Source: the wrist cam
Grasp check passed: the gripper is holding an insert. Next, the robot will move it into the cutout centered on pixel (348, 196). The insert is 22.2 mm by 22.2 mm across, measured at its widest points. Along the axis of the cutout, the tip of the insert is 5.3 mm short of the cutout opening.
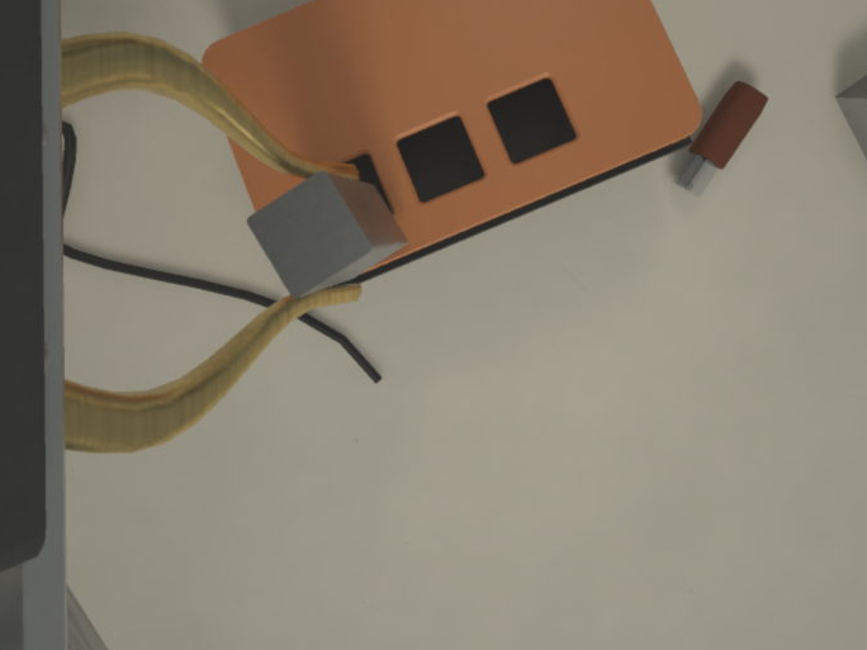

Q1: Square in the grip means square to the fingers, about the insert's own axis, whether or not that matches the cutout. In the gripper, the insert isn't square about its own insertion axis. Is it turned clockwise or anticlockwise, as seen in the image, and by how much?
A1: anticlockwise, 31°
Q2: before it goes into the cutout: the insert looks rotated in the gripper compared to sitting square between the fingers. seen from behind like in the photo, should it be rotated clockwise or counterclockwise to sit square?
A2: clockwise
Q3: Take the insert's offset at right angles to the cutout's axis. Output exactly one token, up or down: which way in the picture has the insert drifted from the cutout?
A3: down
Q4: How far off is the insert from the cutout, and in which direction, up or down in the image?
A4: 11.8 mm down
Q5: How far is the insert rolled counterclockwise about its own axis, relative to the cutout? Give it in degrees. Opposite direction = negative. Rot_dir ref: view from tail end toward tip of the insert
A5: 9
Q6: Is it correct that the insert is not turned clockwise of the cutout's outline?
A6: Yes
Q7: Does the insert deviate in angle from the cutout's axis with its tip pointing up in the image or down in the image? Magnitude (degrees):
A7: 4° up
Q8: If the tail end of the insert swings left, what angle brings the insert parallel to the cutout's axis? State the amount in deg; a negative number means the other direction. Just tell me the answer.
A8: -1
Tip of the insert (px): (361, 231)
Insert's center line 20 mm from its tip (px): (343, 232)
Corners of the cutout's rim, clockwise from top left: (302, 177), (367, 150), (393, 215), (328, 242)
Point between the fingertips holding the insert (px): (356, 232)
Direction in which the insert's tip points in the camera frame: [0.07, 0.02, 1.00]
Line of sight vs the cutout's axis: 16°
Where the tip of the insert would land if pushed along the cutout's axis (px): (365, 232)
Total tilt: 4°
